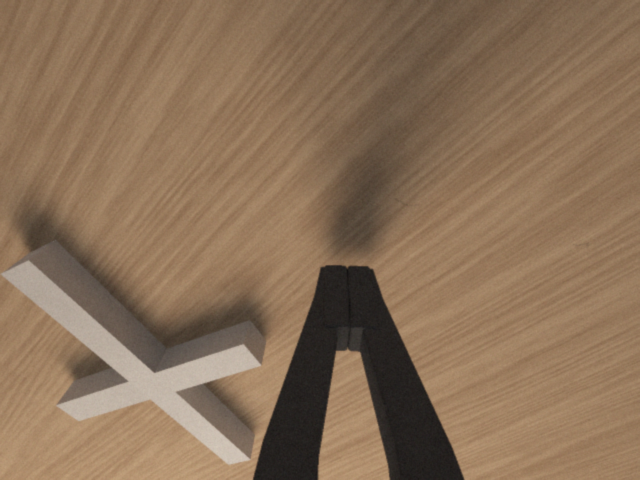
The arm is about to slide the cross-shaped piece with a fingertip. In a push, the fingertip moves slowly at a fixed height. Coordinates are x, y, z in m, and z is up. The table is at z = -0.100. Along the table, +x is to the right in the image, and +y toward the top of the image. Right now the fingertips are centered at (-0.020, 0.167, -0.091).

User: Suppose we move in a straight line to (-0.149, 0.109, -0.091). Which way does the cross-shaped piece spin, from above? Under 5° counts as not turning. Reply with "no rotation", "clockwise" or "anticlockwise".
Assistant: anticlockwise
